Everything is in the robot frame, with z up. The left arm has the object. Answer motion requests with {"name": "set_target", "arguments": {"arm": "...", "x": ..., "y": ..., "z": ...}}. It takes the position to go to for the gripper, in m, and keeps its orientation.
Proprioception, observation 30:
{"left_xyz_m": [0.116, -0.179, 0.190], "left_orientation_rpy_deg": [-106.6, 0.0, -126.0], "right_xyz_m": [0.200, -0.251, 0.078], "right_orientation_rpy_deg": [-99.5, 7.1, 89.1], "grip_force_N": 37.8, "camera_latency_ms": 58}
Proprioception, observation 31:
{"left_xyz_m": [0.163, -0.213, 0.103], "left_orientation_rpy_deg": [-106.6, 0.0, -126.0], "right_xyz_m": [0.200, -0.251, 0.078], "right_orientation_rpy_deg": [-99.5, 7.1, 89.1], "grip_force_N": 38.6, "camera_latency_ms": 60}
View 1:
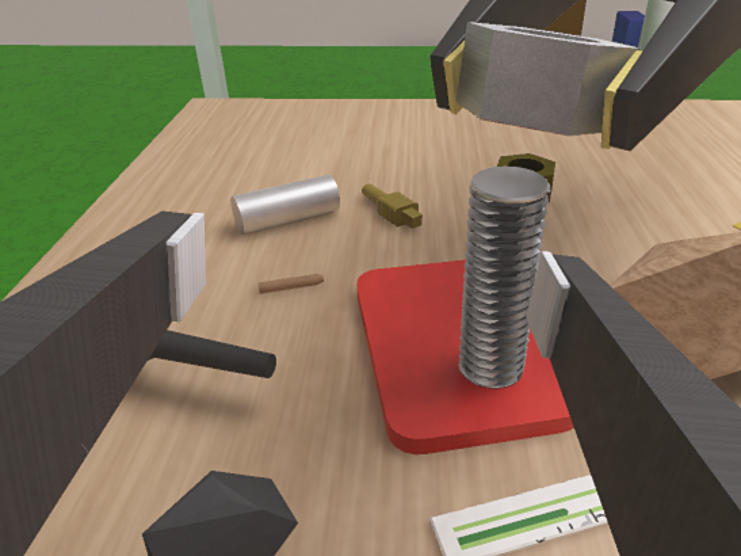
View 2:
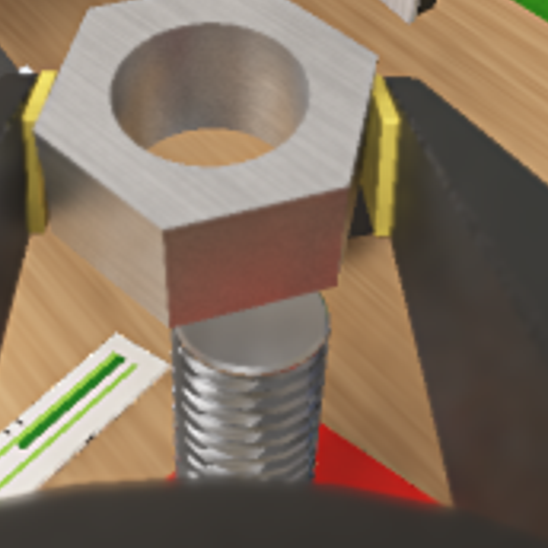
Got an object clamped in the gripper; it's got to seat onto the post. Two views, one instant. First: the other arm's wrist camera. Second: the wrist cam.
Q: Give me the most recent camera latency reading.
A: 60 ms
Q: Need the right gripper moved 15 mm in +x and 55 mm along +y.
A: {"name": "set_target", "arguments": {"arm": "right", "x": 0.215, "y": -0.196, "z": 0.078}}
